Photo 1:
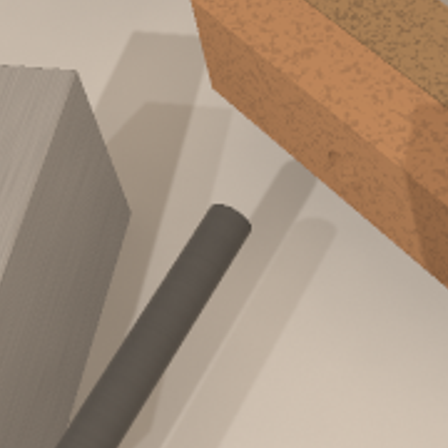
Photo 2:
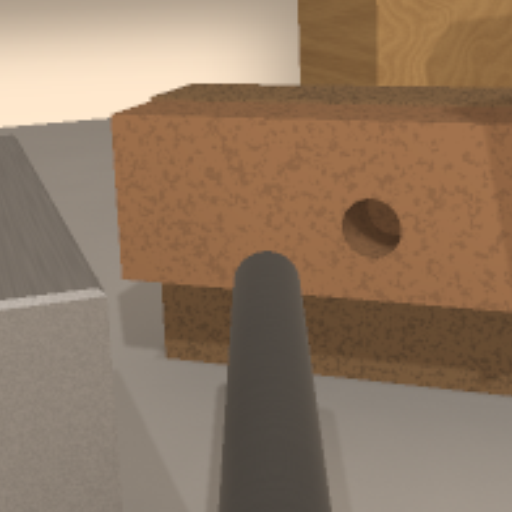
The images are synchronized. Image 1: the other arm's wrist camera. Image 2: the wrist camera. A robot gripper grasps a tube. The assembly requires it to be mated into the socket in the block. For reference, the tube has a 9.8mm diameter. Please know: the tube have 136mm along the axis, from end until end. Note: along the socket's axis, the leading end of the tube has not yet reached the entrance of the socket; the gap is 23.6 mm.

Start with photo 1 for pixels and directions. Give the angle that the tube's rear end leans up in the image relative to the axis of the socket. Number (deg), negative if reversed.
-18

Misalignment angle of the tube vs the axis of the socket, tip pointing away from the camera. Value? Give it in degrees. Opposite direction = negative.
12

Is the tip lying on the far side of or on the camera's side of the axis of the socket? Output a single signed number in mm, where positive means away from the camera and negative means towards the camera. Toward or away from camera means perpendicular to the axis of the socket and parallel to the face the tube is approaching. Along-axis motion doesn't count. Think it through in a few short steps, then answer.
Photo 1: tip at (230, 219), socket at (344, 170)
Photo 2: tip at (266, 283), socket at (371, 228)
Let g be the gap along the axis, d the offset away from photo 1's camera, and s the offset downward in photo 1
s ≈ -6.6 mm
In photo 1 it looks 24.5 mm out along the axis: 0.93 g + 0.36 d + 0.01 s = 24.5
In photo 2 it looks 16.7 mm out along the axis: 0.37 g + 0.9 d - 0.24 s = 16.7
Solving: g = 23.7 mm, d = 7.1 mm
So: 7.1

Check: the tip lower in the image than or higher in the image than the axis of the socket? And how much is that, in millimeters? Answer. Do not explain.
Higher, 6.6 mm
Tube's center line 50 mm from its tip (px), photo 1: (100, 426)
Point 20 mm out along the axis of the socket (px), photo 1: (271, 228)
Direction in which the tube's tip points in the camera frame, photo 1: [0.42, -0.74, 0.53]
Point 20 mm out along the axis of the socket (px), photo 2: (334, 263)
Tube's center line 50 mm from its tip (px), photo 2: (271, 423)
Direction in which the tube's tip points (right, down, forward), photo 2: [-0.02, -0.20, 0.98]
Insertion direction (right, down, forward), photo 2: [0.35, -0.22, 0.91]
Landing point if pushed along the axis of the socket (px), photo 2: (317, 241)
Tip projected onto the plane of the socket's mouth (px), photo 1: (315, 153)
